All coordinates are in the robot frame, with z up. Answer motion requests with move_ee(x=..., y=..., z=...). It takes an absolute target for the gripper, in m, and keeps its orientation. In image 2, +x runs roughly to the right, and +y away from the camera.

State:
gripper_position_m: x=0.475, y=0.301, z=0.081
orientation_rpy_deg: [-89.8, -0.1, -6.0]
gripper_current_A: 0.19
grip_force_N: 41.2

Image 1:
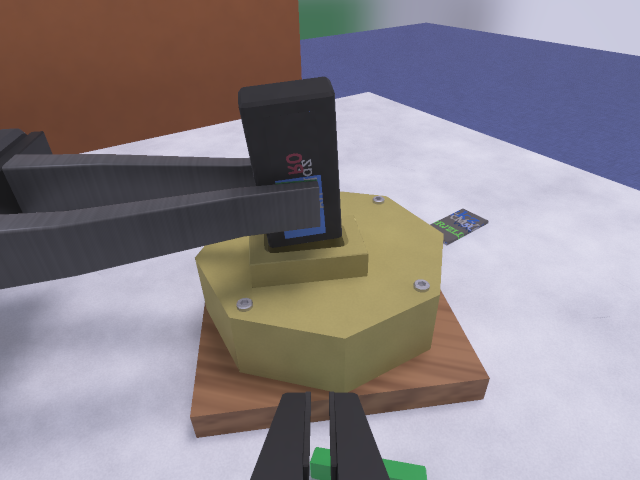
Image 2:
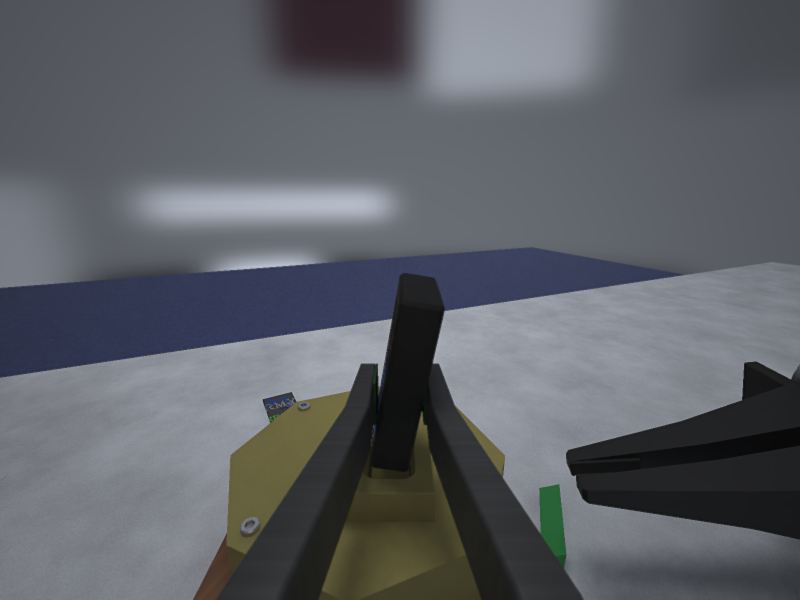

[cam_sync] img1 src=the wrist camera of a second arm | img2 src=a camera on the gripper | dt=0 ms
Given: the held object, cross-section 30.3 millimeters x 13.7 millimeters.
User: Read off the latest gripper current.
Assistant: 0.19 A
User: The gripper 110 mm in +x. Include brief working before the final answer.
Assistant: Now at x=0.475, y=0.301, z=0.081
Move by x=0.110, y=0.000, z=0.000
x: 0.475 + 0.110 = 0.585
y: 0.301 + 0.000 = 0.301
z: 0.081 + 0.000 = 0.081
Answer: move_ee(x=0.585, y=0.301, z=0.081)
